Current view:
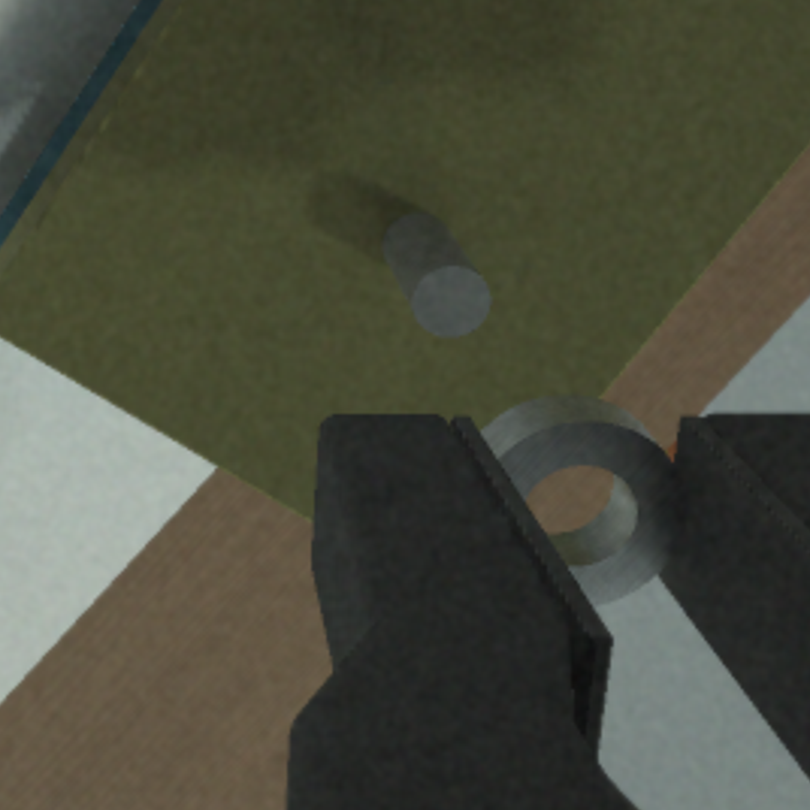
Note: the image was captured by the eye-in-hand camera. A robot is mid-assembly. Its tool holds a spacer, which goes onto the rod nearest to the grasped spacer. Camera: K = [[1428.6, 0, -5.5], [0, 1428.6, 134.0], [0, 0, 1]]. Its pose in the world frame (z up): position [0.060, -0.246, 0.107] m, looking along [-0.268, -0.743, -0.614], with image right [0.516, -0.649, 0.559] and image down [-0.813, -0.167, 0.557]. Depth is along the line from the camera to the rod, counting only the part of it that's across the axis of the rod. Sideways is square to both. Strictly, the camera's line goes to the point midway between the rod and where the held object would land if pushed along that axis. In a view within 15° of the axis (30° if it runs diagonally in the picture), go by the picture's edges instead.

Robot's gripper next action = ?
It's lined up and straight, so slide it straight on.
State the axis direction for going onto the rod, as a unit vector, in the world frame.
[0.00, -0.72, -0.69]
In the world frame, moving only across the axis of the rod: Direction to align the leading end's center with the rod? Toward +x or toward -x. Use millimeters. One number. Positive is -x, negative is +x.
-0.1
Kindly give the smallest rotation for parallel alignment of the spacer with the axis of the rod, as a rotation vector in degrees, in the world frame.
[-2, 0, 0]
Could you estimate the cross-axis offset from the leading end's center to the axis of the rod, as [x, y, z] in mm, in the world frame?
[0.1, -0.2, 0.2]
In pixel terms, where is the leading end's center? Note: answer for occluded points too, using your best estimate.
[558, 484]
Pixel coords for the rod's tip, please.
[451, 302]
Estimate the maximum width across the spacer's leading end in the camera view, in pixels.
209 px
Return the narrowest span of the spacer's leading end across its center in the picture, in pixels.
178 px
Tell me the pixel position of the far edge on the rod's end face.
[469, 332]
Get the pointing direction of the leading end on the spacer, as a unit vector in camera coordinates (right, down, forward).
[0.05, -0.27, 0.96]
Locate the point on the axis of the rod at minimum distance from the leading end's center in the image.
[561, 485]
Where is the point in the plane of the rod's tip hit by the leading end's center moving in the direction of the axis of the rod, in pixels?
[449, 301]
